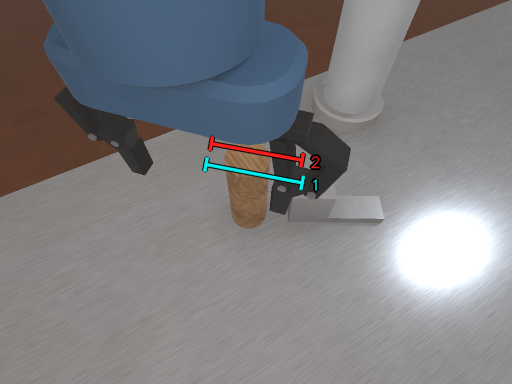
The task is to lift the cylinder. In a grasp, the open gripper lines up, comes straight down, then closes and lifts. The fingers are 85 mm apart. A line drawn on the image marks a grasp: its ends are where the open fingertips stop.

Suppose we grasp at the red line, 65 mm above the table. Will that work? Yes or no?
No
